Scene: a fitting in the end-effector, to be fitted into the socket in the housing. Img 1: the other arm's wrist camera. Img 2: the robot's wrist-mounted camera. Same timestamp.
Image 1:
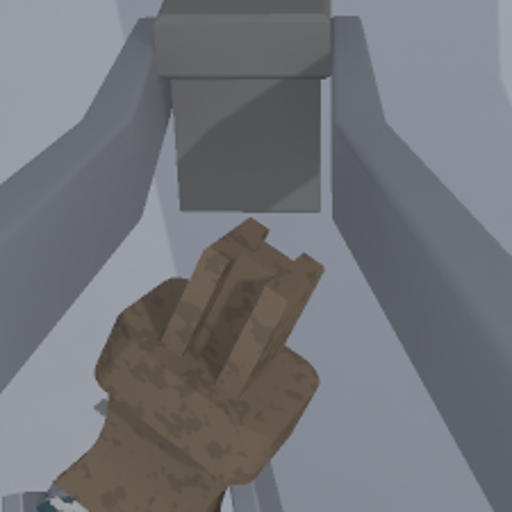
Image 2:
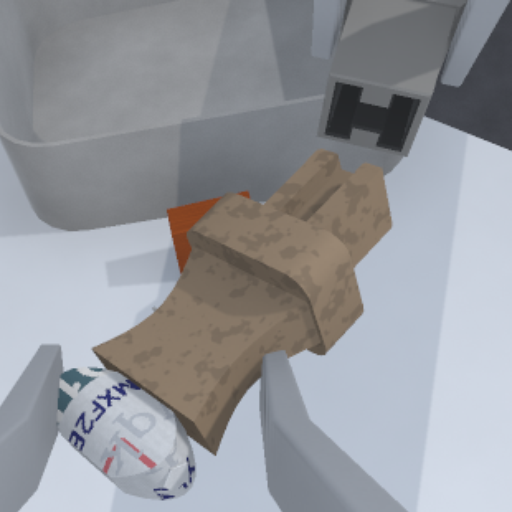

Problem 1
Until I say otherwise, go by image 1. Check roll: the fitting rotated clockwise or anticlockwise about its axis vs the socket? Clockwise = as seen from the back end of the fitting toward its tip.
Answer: Anticlockwise
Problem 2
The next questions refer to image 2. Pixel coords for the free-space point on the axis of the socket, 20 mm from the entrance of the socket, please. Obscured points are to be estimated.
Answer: (344, 202)
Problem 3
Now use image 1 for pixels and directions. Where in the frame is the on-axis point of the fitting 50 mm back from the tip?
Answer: (155, 477)
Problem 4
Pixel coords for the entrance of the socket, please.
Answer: (254, 179)
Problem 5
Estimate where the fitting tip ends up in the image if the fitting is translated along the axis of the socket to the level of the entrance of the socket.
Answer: (265, 173)
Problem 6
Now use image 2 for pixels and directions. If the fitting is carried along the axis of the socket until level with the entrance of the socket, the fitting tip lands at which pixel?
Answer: (375, 125)
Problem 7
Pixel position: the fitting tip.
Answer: (357, 186)
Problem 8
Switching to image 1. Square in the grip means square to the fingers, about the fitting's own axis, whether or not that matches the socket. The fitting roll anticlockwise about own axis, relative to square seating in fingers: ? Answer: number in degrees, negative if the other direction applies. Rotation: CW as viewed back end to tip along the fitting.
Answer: 24
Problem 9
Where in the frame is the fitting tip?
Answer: (267, 256)
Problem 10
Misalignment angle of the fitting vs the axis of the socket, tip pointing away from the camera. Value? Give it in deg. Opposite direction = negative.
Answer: -1
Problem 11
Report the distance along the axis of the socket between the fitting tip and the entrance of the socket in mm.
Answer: 14.6 mm
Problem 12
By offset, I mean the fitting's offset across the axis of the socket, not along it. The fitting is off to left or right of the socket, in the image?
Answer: Right
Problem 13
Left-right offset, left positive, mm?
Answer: -1.7 mm
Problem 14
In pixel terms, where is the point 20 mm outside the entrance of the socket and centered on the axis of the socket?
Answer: (258, 291)
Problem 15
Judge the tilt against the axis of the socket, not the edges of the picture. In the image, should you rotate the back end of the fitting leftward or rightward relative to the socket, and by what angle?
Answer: Rightward, 24°
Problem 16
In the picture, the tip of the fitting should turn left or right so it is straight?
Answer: left
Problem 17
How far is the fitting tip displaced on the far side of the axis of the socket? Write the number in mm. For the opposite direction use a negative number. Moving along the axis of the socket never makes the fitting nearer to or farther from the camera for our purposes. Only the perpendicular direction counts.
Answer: 1.7
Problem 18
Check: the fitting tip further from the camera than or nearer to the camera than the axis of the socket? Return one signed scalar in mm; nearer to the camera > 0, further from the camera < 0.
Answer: -1.7
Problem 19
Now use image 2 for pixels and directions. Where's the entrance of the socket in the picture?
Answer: (369, 118)
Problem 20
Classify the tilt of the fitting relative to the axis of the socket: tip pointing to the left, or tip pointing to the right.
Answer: Right
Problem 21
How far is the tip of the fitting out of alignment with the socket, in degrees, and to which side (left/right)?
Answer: 24 degrees, right
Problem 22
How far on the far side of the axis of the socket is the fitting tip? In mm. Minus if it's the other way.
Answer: 1.8
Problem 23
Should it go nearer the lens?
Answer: Yes
